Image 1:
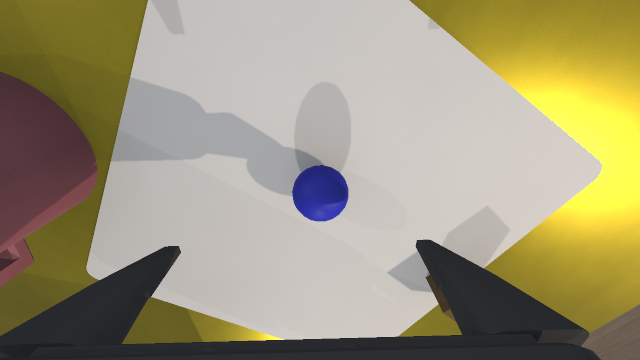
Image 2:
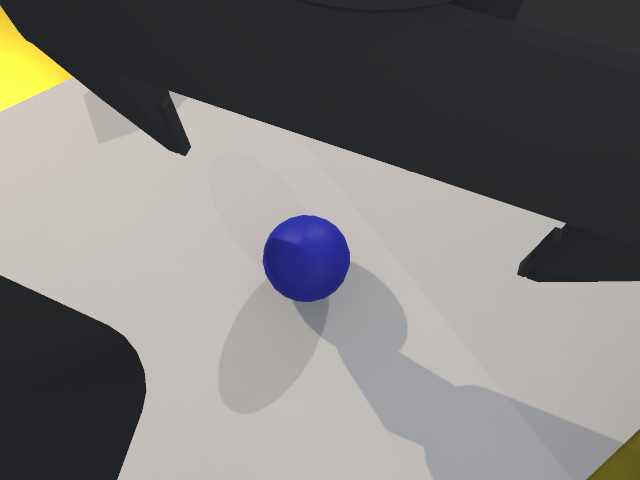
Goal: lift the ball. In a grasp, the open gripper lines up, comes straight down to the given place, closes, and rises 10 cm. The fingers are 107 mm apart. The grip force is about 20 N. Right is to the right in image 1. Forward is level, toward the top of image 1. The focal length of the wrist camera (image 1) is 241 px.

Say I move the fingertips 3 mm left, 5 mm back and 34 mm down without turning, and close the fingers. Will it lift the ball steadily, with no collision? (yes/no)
no
